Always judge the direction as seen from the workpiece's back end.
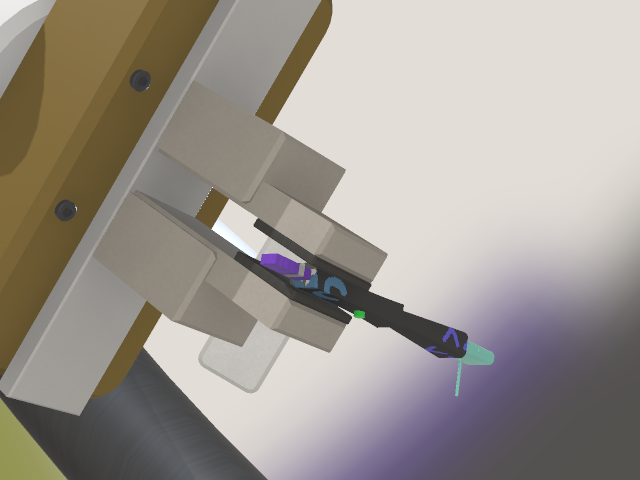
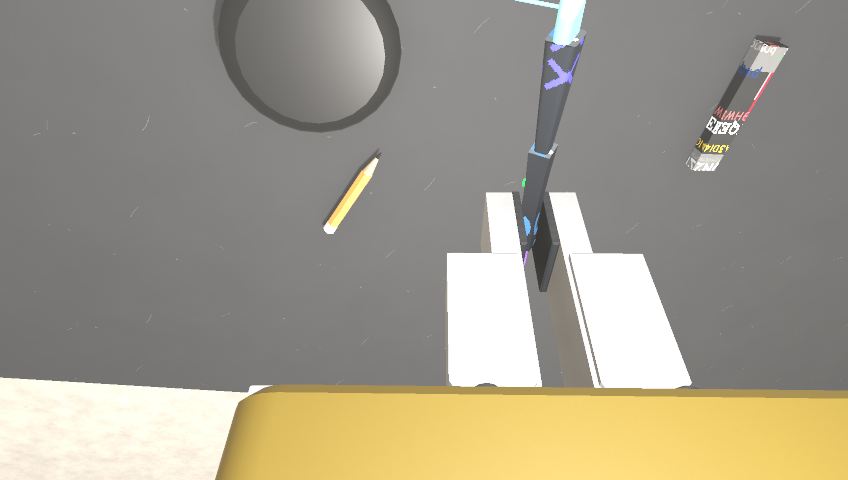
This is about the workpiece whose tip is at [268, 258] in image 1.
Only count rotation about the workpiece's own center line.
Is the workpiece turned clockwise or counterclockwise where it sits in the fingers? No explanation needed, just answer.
clockwise

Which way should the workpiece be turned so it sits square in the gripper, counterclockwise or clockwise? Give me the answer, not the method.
counterclockwise
